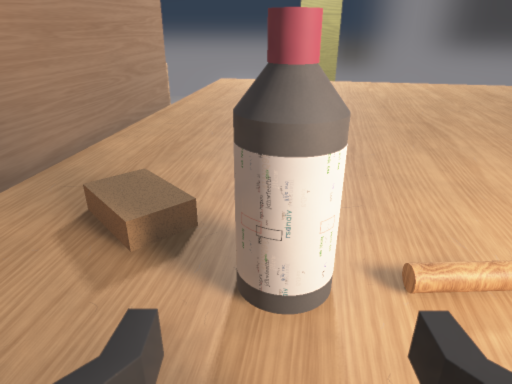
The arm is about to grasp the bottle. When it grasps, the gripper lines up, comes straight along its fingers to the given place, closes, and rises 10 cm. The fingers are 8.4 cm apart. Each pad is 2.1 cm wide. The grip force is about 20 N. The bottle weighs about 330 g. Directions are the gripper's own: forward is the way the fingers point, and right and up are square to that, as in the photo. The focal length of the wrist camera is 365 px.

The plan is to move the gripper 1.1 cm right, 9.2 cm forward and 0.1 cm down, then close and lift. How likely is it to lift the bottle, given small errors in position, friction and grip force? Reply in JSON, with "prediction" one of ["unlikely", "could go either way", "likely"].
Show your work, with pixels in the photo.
Open fingertips: (220, 209) and (369, 210)
Their height above the table: 6.9 cm
Way in: clear.
The fingers overlap it by 0.8 cm from their tips.
They meet a corner or a slope.
That's too steep for friction to hold.
Answer: {"prediction": "unlikely"}
